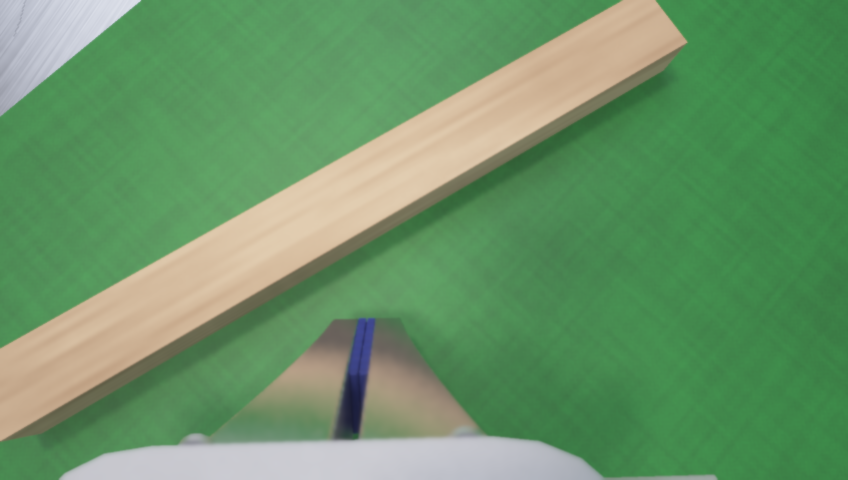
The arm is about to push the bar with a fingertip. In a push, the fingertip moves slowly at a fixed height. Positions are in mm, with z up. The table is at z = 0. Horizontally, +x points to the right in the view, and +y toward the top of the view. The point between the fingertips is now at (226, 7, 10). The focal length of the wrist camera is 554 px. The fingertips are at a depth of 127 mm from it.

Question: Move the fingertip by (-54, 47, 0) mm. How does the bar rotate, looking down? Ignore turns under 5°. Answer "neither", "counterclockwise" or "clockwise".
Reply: clockwise

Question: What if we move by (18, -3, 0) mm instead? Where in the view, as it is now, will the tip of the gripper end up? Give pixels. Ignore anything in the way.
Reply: (444, 358)

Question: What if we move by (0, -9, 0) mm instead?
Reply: (367, 382)

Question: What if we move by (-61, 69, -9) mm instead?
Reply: (151, 86)
